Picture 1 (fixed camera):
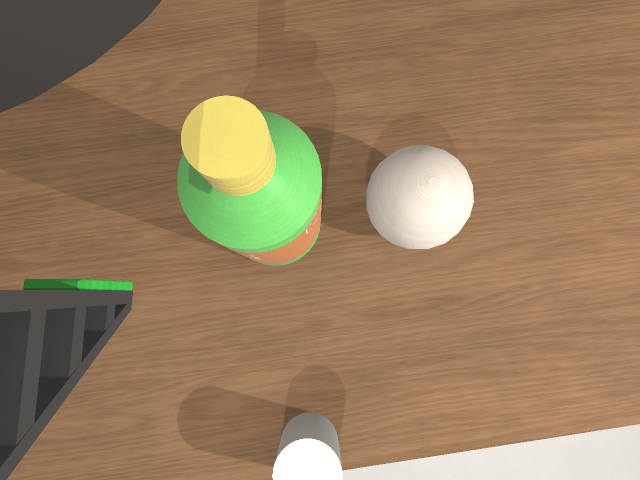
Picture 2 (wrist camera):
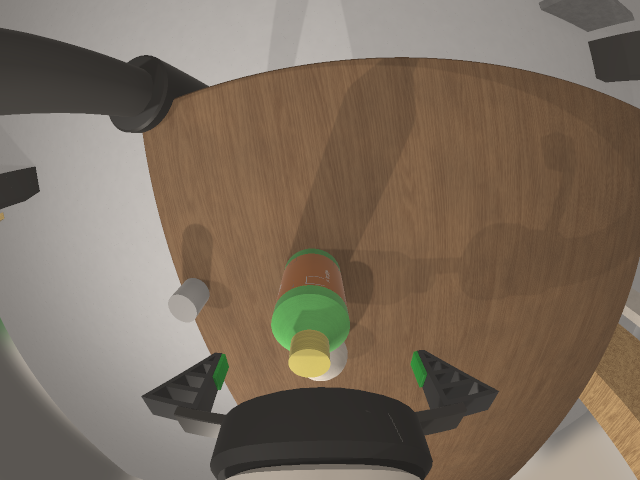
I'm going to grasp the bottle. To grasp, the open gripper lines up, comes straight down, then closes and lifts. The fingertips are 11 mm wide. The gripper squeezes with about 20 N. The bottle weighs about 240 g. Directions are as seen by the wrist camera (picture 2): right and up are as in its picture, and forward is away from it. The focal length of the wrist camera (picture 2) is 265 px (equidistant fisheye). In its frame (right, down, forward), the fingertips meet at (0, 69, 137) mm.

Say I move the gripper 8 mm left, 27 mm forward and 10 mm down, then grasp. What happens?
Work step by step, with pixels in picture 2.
Open fingertips: (230, 355) and (386, 355)
Their height above the table: 135 mm
Way in: clear.
The fingers overlap it by 3 mm from their tips.
Width at the pads: 27 mm
Once gripped, the pads press on it head-on.
Weight: about 240 g
Center of mass: (311, 301), 3 mm horizontally from the middle of where it's gripped
The pads can hold that.
Answer: It's held firmly, and lifts cleanly.

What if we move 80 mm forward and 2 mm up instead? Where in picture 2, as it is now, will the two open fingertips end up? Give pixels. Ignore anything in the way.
(257, 318) and (381, 316)

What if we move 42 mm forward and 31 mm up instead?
(243, 295) and (395, 293)

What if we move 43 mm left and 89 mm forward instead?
(215, 315) and (332, 317)

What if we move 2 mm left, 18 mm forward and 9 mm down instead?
(234, 361) and (399, 359)

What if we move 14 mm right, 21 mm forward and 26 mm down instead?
(260, 382) and (416, 376)

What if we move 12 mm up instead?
(225, 342) and (413, 339)

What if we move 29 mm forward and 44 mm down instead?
(246, 396) and (392, 394)

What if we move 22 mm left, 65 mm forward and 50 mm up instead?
(225, 264) and (361, 263)
